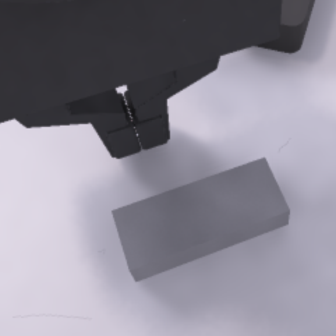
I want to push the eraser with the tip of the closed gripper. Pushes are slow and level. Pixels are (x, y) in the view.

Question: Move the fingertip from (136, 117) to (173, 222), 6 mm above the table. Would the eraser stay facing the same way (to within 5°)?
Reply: No.
